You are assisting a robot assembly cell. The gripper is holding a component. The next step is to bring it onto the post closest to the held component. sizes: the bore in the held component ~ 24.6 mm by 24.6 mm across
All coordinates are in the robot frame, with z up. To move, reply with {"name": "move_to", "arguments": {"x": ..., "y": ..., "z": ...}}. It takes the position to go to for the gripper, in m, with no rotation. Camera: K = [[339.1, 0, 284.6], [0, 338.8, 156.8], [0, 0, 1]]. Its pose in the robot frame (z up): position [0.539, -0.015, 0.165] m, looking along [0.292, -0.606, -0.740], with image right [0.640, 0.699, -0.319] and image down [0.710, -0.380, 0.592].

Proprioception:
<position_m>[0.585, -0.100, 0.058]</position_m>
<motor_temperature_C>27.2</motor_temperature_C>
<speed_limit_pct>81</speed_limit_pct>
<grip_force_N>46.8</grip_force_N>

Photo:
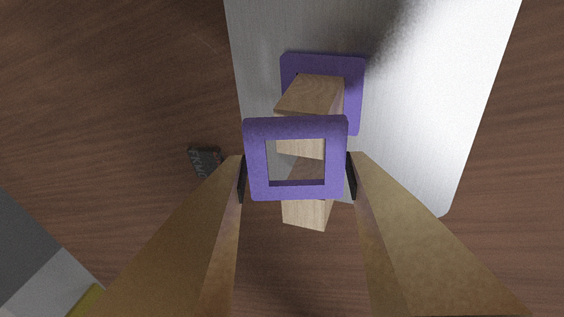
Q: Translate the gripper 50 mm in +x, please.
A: {"name": "move_to", "arguments": {"x": 0.635, "y": -0.100, "z": 0.058}}
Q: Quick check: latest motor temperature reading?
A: 27.2 C
